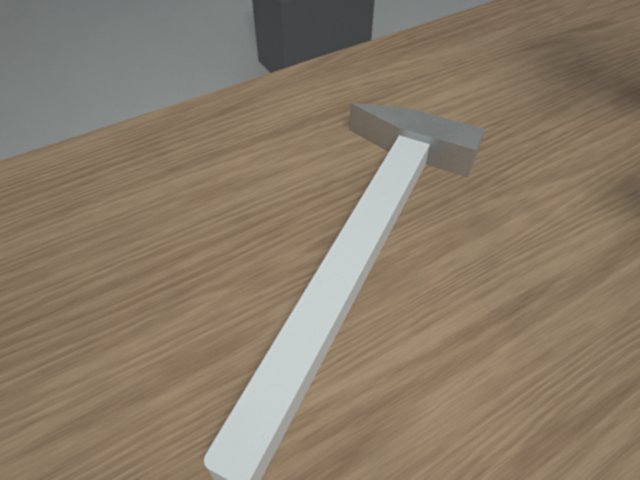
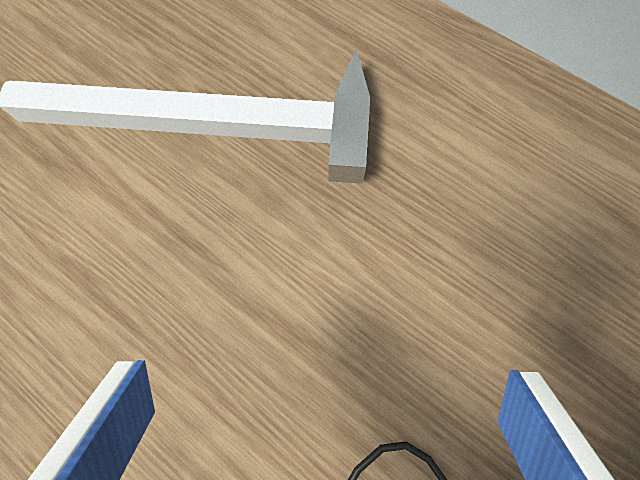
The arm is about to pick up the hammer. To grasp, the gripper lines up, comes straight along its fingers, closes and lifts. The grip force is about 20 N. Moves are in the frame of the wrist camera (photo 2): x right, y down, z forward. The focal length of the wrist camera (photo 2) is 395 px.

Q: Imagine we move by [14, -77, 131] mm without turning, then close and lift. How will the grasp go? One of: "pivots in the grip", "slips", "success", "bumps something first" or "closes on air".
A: success
